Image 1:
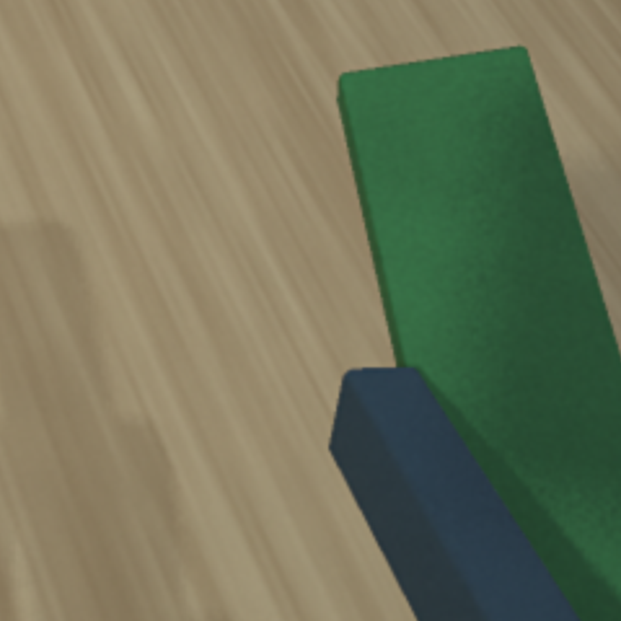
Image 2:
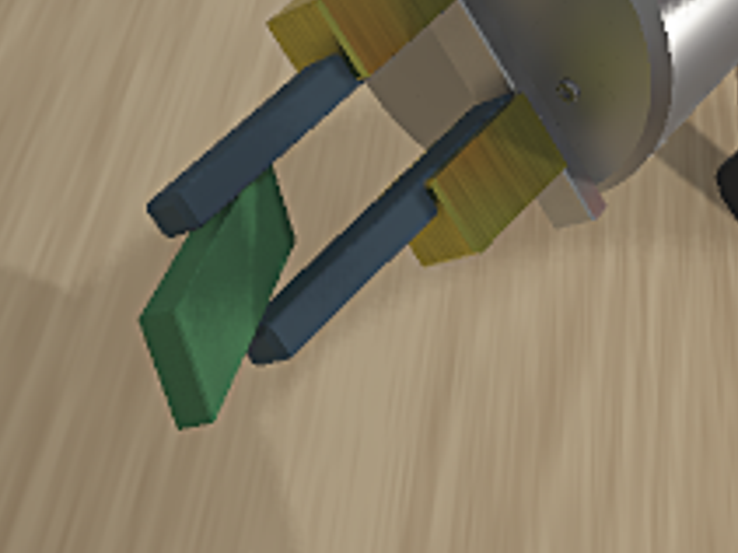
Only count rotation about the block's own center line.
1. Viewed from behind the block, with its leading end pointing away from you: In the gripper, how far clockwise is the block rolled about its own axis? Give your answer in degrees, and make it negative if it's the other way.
-16
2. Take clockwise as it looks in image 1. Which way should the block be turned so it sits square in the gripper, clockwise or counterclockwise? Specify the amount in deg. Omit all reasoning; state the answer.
16° clockwise
